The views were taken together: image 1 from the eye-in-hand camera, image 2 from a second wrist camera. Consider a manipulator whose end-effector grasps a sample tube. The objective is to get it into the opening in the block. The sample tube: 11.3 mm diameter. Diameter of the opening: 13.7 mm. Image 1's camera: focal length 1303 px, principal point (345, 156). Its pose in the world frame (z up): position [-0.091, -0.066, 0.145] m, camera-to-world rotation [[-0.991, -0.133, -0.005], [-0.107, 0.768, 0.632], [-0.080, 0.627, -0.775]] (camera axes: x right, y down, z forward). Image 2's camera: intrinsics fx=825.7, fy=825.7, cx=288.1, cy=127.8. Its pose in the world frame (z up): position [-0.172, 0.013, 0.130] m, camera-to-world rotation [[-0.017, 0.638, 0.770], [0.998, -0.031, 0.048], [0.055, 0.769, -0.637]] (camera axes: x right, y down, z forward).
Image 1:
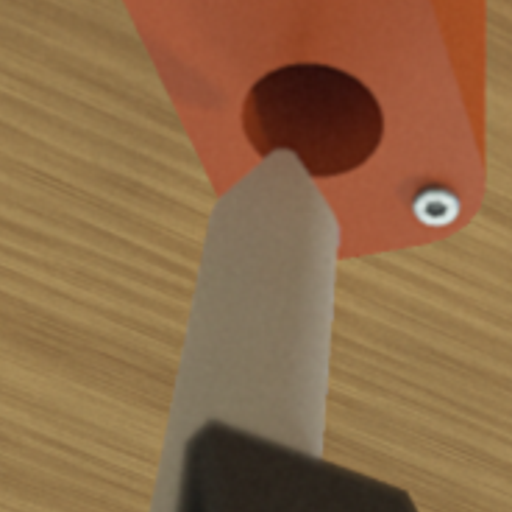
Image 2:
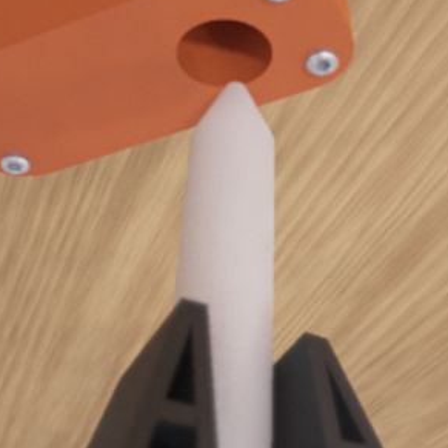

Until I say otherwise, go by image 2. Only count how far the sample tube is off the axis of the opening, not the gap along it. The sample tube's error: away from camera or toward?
Away from the camera.
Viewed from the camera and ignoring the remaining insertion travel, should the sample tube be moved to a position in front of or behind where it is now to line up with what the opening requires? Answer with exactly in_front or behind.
in_front
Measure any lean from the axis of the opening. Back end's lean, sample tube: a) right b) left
b
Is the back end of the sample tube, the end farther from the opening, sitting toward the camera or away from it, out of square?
Toward the camera
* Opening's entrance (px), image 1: (312, 122)
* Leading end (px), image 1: (282, 161)
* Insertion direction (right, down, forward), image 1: [0.08, -0.63, 0.78]
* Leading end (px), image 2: (235, 89)
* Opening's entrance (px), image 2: (224, 54)
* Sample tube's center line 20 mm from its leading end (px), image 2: (228, 204)
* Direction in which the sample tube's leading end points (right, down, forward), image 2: [0.00, -0.75, 0.66]
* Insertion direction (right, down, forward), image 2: [-0.06, -0.77, 0.64]
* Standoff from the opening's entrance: 5 mm
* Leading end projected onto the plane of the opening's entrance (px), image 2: (235, 65)
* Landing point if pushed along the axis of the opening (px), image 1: (288, 130)
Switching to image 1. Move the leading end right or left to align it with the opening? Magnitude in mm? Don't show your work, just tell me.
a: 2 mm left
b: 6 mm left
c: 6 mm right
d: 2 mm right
d
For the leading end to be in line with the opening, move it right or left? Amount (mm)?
2 mm right
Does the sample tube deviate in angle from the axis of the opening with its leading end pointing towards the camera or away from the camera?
Away
